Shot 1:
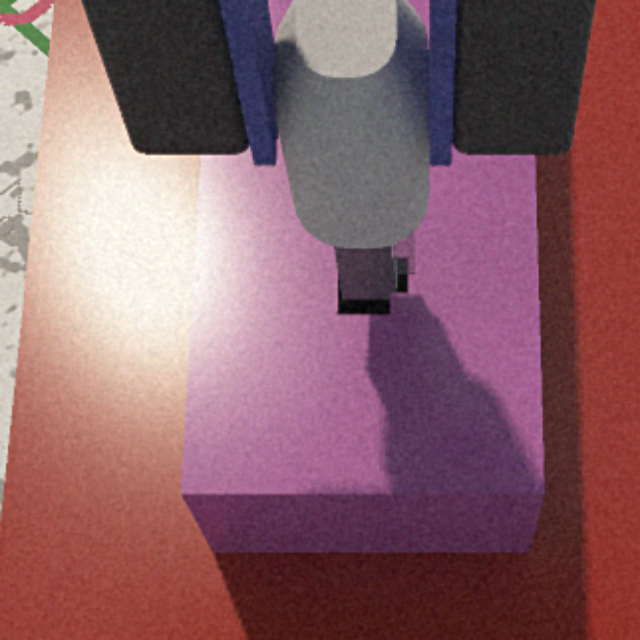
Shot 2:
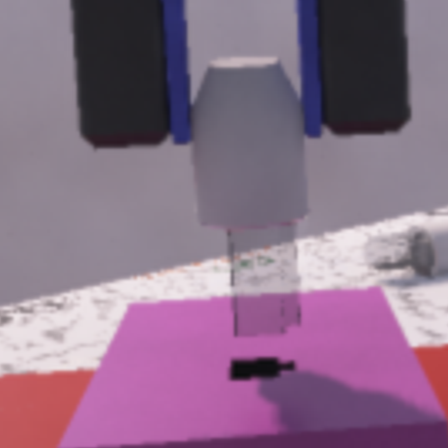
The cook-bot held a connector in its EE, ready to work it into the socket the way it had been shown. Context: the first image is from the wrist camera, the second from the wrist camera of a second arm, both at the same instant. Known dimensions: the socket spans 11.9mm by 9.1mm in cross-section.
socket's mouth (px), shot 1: (364, 275)
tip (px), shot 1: (370, 256)
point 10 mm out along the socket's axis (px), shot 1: (359, 220)
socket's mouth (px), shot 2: (254, 368)
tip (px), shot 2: (259, 323)
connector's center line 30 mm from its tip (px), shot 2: (246, 101)
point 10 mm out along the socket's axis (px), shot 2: (250, 296)
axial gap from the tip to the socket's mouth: 7 mm
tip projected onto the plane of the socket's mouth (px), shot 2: (262, 372)
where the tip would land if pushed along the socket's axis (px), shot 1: (373, 291)
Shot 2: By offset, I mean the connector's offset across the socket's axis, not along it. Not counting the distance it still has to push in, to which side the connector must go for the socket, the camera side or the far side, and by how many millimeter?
To the far side, 2 mm.
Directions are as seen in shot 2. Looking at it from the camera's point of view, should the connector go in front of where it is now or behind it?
behind
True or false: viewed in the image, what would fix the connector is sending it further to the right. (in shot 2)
False
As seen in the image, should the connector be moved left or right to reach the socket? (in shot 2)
Left
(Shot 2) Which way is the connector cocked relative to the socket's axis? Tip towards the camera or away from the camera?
away
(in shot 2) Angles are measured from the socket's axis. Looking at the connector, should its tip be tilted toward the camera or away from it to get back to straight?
toward
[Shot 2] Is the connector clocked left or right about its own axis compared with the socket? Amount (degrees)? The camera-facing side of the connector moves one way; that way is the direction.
0.0°
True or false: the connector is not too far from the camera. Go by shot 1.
True
